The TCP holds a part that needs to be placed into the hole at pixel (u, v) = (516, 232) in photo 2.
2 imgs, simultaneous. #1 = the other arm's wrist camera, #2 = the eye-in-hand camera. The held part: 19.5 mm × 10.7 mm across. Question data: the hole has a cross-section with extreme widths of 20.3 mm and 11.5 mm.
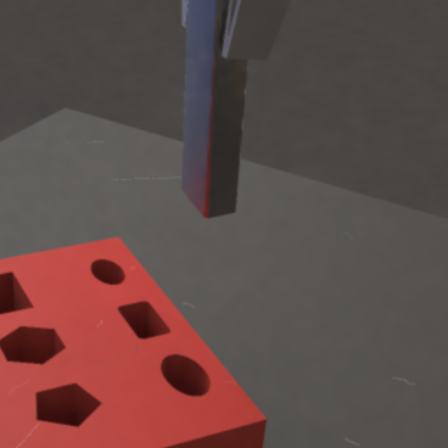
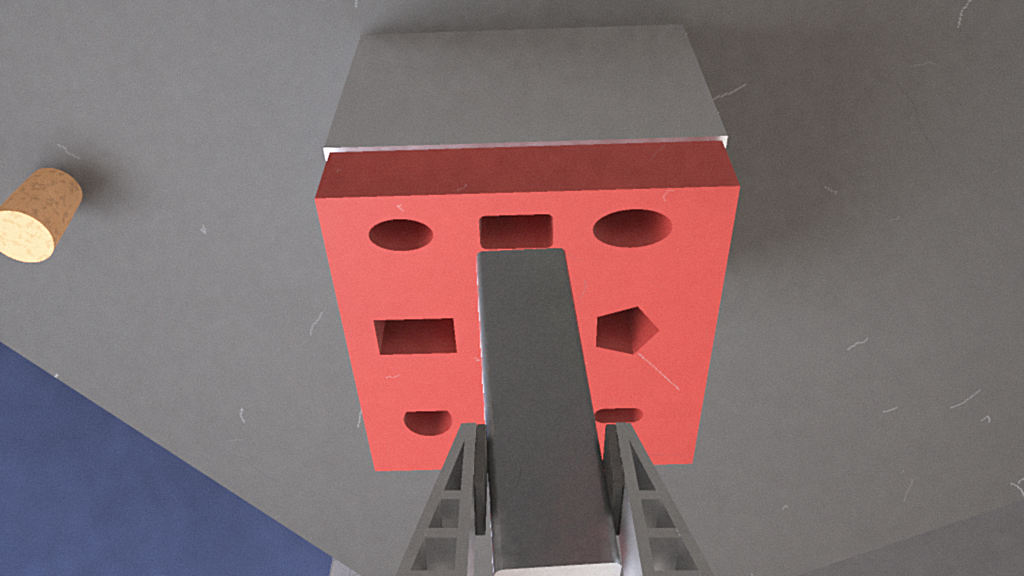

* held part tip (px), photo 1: [208, 199]
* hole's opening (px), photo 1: [143, 319]
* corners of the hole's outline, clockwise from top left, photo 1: [115, 307], [147, 300], [172, 332], [139, 340]
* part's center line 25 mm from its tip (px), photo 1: [212, 125]
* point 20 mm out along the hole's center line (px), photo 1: [145, 267]
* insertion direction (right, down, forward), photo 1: [-0.03, 0.80, 0.60]
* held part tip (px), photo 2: [520, 267]
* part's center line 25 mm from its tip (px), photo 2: [530, 350]
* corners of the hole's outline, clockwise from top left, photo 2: [478, 215], [553, 213], [553, 247], [480, 249]
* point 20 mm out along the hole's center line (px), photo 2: [517, 278]
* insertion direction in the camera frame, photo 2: [0.00, -0.64, 0.76]
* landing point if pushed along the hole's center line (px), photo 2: [518, 169]
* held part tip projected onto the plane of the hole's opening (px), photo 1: [199, 309]
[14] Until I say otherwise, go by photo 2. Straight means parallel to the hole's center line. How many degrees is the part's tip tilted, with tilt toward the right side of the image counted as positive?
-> -4°
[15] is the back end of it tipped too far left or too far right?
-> right
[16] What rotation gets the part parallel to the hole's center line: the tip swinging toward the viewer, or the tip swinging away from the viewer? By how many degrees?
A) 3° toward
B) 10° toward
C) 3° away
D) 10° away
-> C
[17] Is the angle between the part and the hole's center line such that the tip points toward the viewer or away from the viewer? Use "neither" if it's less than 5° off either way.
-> neither
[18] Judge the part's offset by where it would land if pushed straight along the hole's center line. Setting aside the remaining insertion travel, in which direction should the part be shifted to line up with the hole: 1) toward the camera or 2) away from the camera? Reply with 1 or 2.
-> 2
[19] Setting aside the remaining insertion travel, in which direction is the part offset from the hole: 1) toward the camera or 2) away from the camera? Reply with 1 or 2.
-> 1
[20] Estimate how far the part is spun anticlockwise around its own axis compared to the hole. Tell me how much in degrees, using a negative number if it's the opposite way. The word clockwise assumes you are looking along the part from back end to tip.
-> -2
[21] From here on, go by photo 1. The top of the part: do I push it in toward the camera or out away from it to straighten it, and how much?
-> Out away from the camera, 4 degrees
